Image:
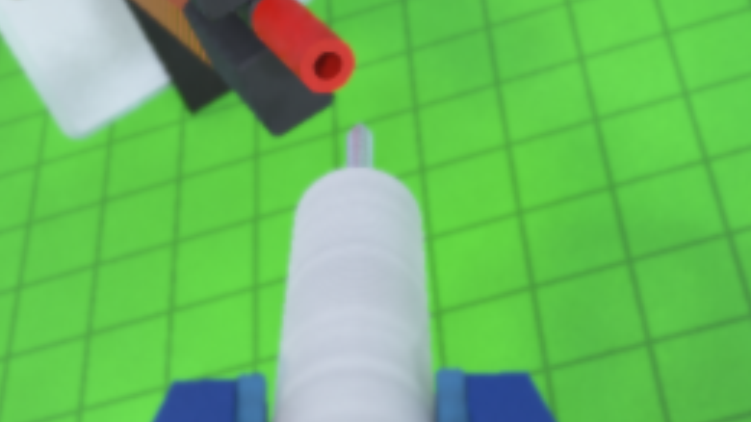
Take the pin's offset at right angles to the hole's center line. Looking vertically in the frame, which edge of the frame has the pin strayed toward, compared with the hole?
The bottom edge

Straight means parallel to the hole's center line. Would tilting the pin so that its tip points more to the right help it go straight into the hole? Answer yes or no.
no

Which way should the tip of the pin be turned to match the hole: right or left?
Left

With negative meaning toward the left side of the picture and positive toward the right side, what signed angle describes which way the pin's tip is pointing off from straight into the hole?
+22°
